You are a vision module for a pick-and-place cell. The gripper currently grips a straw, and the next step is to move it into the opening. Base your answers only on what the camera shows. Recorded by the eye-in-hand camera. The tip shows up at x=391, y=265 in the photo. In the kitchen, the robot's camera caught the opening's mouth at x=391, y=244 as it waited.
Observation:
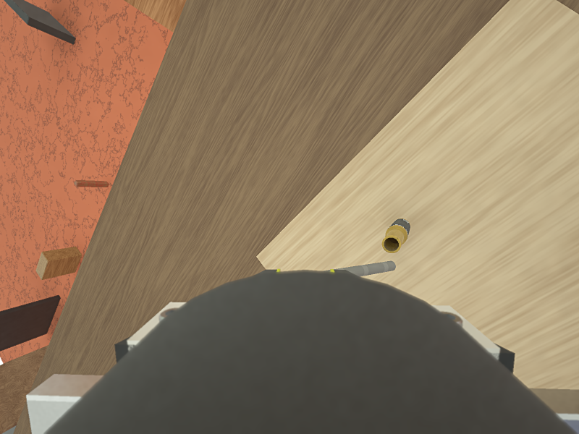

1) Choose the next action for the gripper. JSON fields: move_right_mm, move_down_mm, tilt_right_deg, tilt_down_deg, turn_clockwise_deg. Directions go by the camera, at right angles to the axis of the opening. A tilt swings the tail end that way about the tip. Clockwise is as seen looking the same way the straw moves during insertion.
{"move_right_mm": -0.8, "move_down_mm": -12.8, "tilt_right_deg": 30, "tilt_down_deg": 3, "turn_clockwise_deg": 0}
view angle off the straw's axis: 36 degrees
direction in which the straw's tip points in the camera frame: [0.83, 0.00, 0.55]
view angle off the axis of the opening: 11 degrees
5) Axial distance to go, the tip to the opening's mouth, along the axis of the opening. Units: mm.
Hard to tell from nearly end-on: roughly 0 to 10 mm. A side view would settle it.
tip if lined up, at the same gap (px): x=390, y=245
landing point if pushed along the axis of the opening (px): x=391, y=264
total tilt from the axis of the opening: 30 degrees
